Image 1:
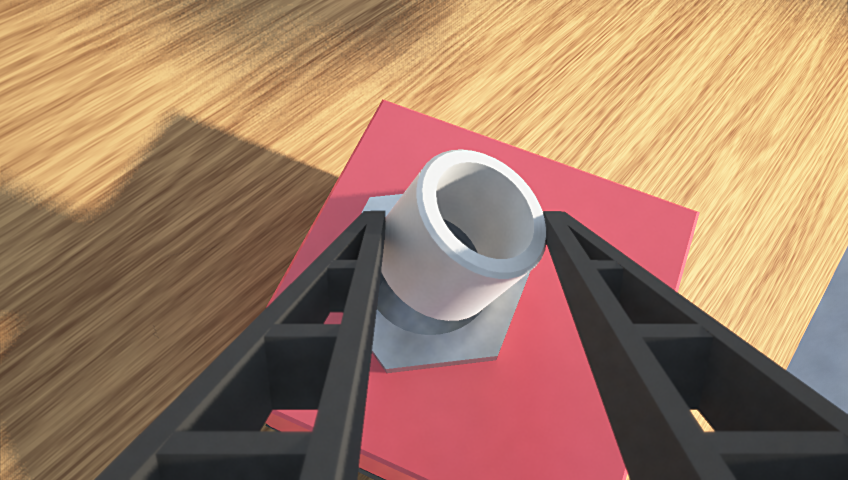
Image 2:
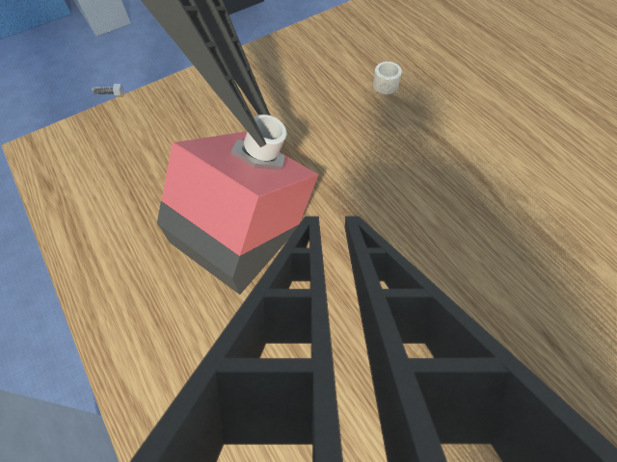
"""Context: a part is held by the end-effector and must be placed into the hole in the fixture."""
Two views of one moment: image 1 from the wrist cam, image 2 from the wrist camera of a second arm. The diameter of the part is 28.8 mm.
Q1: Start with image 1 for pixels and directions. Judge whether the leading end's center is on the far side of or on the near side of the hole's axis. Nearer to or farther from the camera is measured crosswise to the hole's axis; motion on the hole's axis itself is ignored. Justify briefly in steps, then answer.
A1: Image 1: leading end at (438, 258), hole at (430, 272)
Image 2: leading end at (261, 146), hole at (259, 152)
Let g be the gap along the axis, d the offset away from image 1's camera, and s the offset to the right in image 1
s ≈ 1.6 mm
In image 1 it looks 3.0 mm out along the axis: 0.37 g + 0.93 d - 0.01 s = 3.0
In image 2 it looks 5.4 mm out along the axis: 0.93 g - 0.07 d - 0.36 s = 5.4
Solving: g = 6.5 mm, d = 0.7 mm
Final answer: far side

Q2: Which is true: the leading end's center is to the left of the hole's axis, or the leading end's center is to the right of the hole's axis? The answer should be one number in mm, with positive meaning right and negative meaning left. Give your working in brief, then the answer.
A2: Leading end at (438, 258), hole at (430, 272)
Gap along the axis ≈ 6.5 mm
Pushed straight in, it lands at (437, 269)
Its miss has a component of 7.1 px right
Scale that way ≈ 4.46 px/mm
Offset = 7.1 / 4.46 = 1.6 mm
Final answer: 1.6

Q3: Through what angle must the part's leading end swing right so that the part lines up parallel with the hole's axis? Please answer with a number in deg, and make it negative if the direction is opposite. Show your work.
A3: Leading end at (438, 258)
20 mm back along its center line: (484, 211)
If it were straight, that would be at (440, 216)
The difference has a component of 44.4 px right
At about 5.27 px/mm, that's 44.4 / 5.27 = 8.4 mm
Its back end leans asin(8.4 / 20) = 25° that way, so its leading end points left
Final answer: 25

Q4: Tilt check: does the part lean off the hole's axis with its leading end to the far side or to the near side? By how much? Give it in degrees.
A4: 8° to the near side
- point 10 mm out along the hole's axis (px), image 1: (430, 254)
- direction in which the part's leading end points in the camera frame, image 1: [-0.43, 0.48, 0.76]
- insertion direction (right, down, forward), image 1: [-0.01, 0.42, 0.91]
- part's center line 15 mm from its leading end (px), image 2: (266, 133)
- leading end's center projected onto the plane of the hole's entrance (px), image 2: (259, 153)

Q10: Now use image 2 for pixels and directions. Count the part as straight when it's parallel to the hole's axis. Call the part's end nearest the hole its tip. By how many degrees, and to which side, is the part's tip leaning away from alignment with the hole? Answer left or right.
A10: 3 degrees, left

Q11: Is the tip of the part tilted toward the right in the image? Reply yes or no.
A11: no
